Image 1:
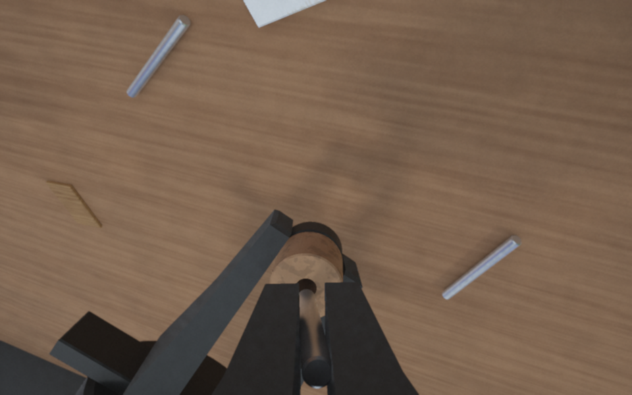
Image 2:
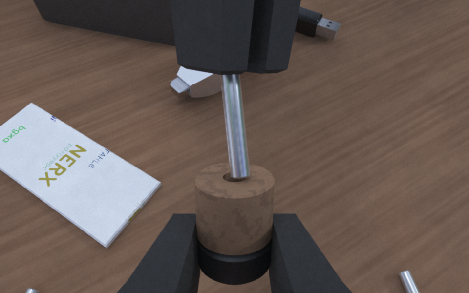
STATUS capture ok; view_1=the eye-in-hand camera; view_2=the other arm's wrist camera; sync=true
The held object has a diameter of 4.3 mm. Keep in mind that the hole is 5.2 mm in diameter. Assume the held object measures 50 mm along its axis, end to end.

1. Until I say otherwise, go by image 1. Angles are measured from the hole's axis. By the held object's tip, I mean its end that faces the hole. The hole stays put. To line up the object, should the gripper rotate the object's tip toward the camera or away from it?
Rotate the tip 19° toward the camera.

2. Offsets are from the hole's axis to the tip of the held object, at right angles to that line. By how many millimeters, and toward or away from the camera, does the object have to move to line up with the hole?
2 mm toward the camera.

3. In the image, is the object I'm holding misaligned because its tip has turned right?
No

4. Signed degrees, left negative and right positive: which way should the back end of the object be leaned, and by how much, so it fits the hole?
-3°
